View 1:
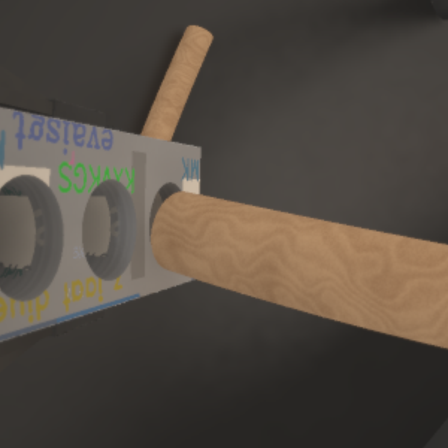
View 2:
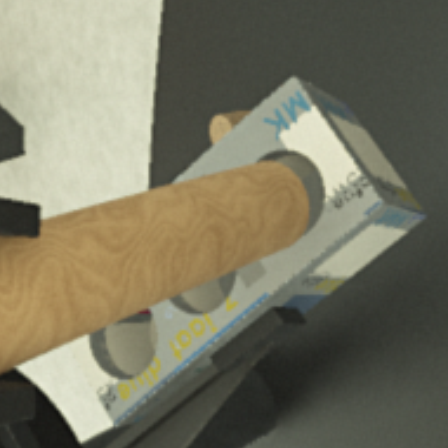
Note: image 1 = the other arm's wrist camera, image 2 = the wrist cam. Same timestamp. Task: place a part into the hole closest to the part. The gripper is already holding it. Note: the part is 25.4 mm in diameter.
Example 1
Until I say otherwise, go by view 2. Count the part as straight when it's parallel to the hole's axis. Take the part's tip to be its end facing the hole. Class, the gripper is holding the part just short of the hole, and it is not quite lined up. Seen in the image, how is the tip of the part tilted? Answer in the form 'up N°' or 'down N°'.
up 16°
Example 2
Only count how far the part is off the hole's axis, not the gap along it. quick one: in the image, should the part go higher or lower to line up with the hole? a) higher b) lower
a
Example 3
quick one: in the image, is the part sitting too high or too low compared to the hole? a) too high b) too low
b
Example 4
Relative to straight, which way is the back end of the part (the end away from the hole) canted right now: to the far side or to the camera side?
Far side
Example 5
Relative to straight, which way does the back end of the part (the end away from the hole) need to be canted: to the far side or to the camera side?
Camera side
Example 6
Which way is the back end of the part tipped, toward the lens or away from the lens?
Away from the lens
